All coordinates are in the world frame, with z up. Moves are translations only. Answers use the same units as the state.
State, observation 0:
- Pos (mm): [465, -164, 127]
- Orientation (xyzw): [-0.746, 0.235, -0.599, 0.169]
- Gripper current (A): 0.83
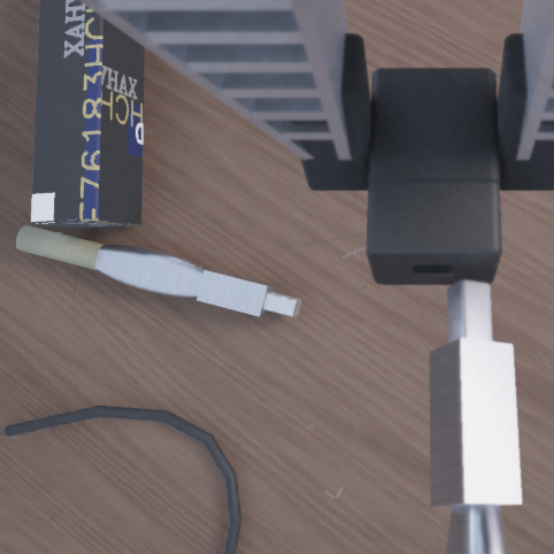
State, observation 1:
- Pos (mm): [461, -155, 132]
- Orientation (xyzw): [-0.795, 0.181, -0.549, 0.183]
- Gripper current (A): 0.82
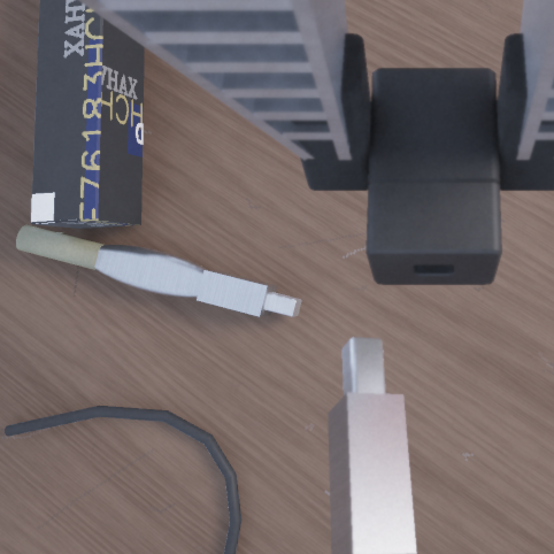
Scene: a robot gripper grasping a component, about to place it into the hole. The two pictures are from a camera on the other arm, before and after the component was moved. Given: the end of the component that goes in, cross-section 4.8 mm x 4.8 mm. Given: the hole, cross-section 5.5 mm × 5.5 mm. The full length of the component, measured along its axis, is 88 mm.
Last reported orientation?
[-0.795, 0.181, -0.549, 0.183]

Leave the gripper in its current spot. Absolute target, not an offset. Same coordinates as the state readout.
[461, -155, 132]

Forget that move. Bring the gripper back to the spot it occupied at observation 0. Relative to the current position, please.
[4, -9, -5]
